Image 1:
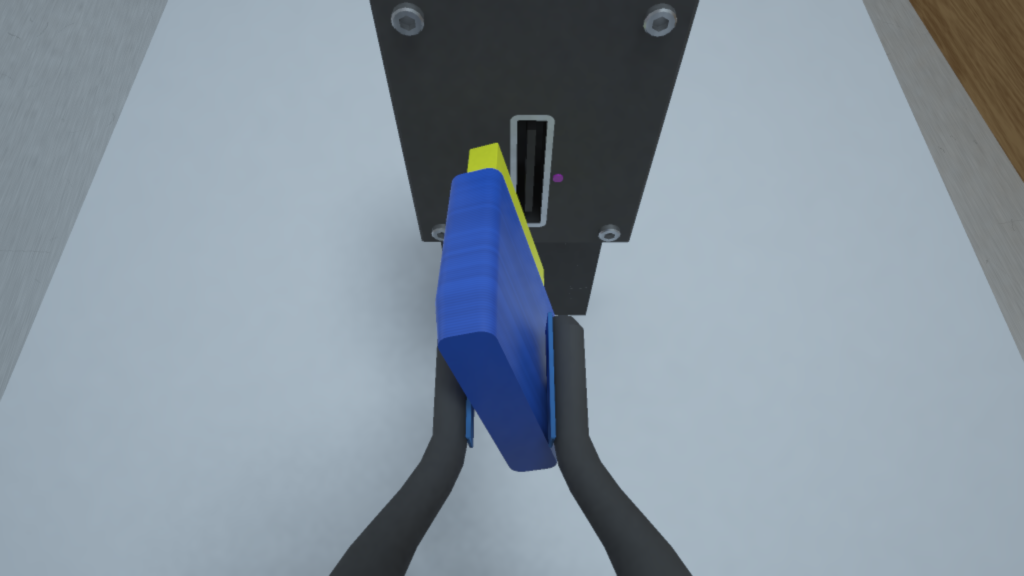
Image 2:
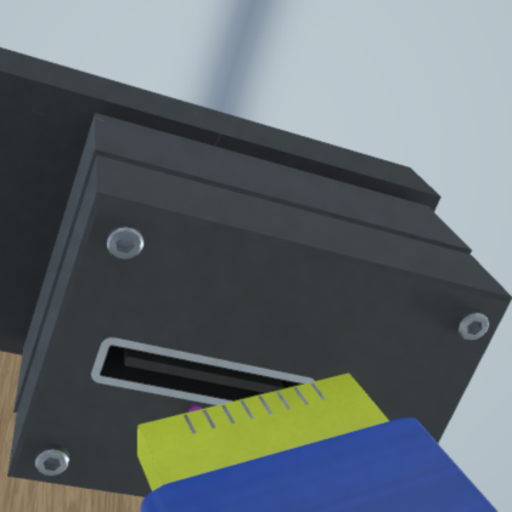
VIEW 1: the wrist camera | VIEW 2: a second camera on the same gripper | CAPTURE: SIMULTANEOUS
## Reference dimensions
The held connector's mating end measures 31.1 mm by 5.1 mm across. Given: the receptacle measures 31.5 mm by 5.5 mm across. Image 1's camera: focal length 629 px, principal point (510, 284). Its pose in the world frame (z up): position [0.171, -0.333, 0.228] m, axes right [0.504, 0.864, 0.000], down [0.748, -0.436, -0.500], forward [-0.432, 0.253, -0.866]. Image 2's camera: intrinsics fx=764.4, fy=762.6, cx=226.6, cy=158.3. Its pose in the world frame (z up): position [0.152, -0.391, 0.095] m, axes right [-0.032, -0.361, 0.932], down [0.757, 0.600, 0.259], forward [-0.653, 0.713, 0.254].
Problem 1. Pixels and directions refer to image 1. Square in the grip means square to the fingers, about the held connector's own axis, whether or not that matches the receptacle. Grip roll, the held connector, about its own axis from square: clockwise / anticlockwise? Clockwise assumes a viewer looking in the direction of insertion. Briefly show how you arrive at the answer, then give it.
Across its leading end, its midline runs from (496, 217) to (522, 211)
Square in the fingers, that would run from (496, 213) to (523, 214)
So it's rolled about 17° anticlockwise
So: anticlockwise
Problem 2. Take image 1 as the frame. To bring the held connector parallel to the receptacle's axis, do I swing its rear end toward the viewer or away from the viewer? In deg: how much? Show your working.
If it were straight, the held connector would be seen about 54° from end-on
It's seen about 39° from end-on
Its rear end leans 54 - 39 = 15° toward the viewer, so its leading end points away from the viewer
So: away, 15°
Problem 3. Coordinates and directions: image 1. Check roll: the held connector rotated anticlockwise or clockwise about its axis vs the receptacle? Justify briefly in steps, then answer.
Across its leading end, its midline runs from (496, 217) to (522, 211)
Matched to the receptacle, that would run from (496, 213) to (523, 214)
So it's rolled about 17° anticlockwise
So: anticlockwise
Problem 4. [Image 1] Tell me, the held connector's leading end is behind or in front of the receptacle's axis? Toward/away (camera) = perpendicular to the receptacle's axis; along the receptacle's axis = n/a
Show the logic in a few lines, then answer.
Image 1: leading end at (509, 214), receptacle at (530, 177)
Image 2: leading end at (247, 411), receptacle at (206, 380)
Let g be the gap along the axis, d the offset away from image 1's camera, and s the offset to the right in image 1
s ≈ -3.9 mm
In image 1 it looks 6.7 mm out along the axis: 0.77 g + 0.64 d + 0.01 s = 6.7
In image 2 it looks 4.5 mm across the axis (right is positive): -0.88 d - 0.47 s = 4.5
Solving: g = 11.3 mm, d = -3.0 mm
So: in front
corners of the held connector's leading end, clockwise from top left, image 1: (469, 148), (497, 141), (543, 269), (519, 274)
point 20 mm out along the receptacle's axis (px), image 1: (531, 262)
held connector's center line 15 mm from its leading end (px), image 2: (299, 494)
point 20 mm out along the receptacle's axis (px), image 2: (228, 478)
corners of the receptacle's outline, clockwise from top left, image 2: (109, 344), (309, 384), (296, 413), (98, 375)
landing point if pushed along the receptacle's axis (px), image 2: (234, 361)
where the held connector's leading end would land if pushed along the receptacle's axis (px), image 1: (510, 167)
